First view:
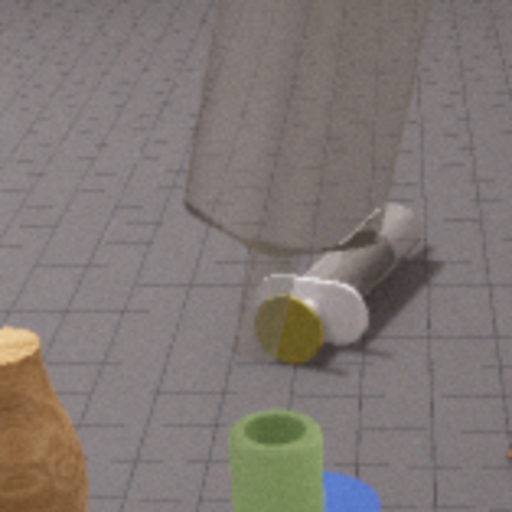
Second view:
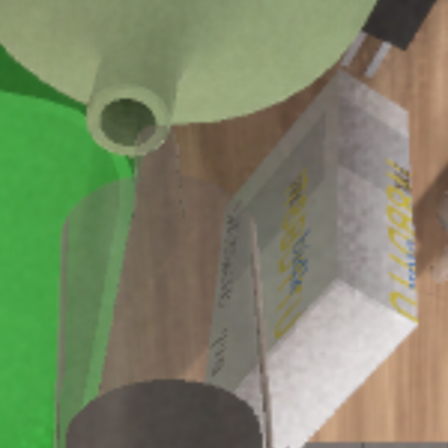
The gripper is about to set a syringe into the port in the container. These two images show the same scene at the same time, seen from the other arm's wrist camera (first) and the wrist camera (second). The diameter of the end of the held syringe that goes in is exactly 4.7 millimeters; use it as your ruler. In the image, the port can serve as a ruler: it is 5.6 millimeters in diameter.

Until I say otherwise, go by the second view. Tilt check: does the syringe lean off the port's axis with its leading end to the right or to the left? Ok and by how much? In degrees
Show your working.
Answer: Leading end at (156, 138)
30 mm back along its center line: (163, 392)
If it were straight, that would be at (118, 338)
The difference has a component of 55.7 px to the right
At about 12.35 px/mm, that's 55.7 / 12.35 = 4.5 mm
Its rear end leans asin(4.5 / 30) = 9° that way, so its leading end points to the left
So: Left, 9°
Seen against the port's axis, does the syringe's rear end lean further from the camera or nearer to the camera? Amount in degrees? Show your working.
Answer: Leading end at (156, 138)
30 mm back along its center line: (163, 392)
If it were straight, that would be at (118, 338)
The difference has a component of 51.8 px further from the camera
At about 9.4 px/mm, that's 51.8 / 9.4 = 5.5 mm
Its rear end leans asin(5.5 / 30) = 11° that way, so its leading end points nearer to the camera
So: Further, 11°
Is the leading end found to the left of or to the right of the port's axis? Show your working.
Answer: Leading end at (156, 138), port at (127, 122)
Gap along the axis ≈ 5.9 mm
Pushed straight in, it lands at (162, 106)
Its miss has a component of 30.7 px to the right
Scale that way ≈ 10.26 px/mm
Offset = 30.7 / 10.26 = 3.0 mm
So: Right
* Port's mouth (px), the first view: (274, 429)
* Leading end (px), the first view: (254, 354)
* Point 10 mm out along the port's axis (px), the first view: (270, 329)
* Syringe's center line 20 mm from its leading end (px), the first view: (295, 142)
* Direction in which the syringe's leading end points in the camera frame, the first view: [-0.13, 0.93, 0.34]
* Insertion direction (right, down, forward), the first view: [0.10, 0.91, 0.40]
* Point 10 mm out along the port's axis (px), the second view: (115, 178)
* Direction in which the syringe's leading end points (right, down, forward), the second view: [-0.11, -0.72, 0.69]
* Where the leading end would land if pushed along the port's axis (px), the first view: (256, 411)
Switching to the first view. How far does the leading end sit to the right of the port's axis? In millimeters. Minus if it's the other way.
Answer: -1.6
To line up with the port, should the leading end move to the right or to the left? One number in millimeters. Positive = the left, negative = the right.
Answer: -1.6
